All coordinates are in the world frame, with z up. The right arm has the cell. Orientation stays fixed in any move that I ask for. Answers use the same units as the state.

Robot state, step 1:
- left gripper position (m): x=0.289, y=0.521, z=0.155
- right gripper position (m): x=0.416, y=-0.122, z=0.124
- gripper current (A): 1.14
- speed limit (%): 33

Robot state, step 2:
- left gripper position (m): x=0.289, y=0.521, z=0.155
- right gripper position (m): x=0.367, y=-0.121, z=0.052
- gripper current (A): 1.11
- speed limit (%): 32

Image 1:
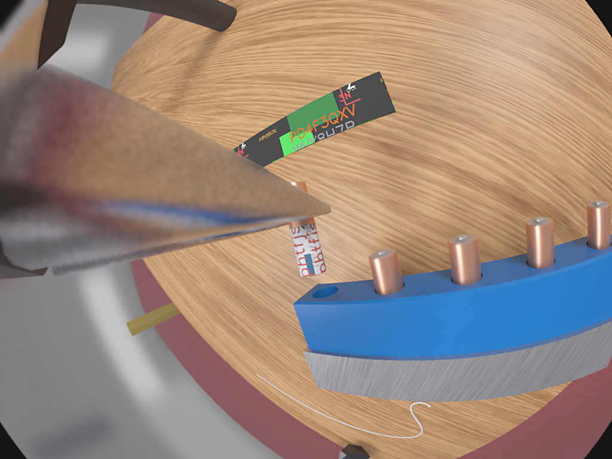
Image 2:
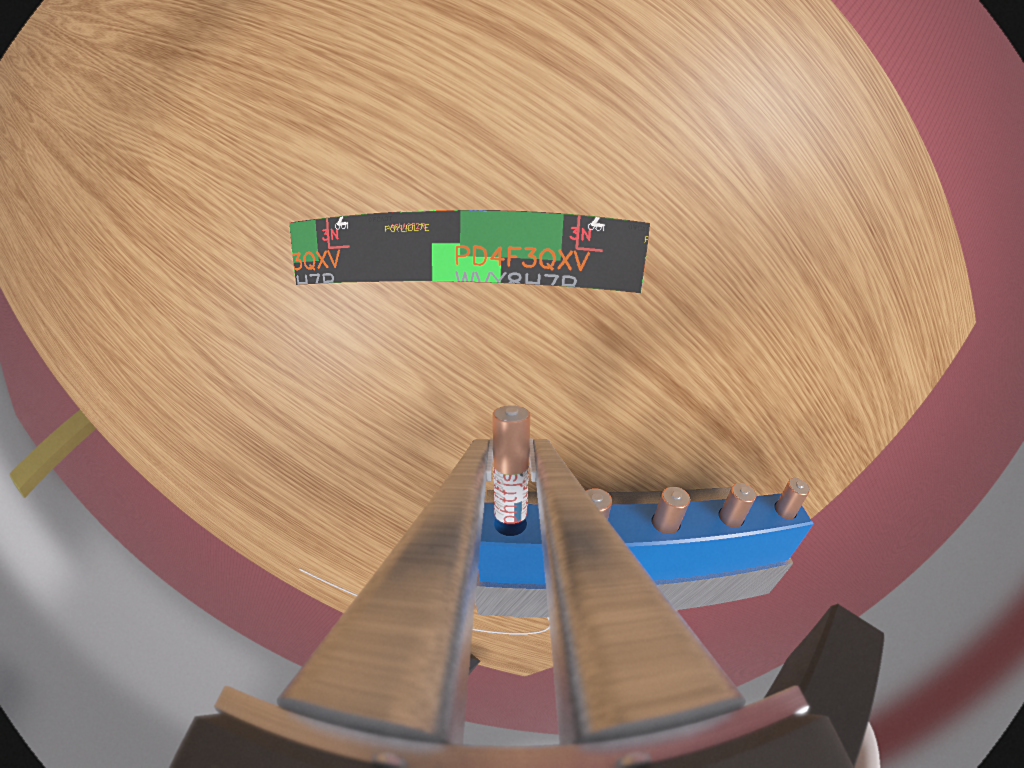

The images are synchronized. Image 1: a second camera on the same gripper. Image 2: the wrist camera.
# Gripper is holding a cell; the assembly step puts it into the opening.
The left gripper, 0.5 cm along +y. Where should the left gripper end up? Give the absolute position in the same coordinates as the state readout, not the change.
x=0.289, y=0.526, z=0.155

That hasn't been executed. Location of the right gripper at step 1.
x=0.416, y=-0.122, z=0.124
